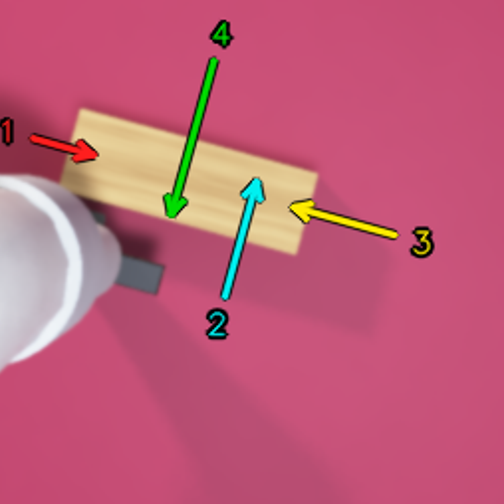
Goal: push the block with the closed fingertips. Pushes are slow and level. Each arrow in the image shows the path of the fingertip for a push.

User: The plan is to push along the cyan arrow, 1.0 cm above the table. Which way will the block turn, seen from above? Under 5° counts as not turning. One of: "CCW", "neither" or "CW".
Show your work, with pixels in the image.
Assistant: The push goes from (224, 296) to (256, 182).
In the image, it goes mostly up.
The center of mass is at (190, 181).
The push's line passes right of the center of mass.
Pushing up, right of the center of mass, turns it counterclockwise.
Answer: CCW
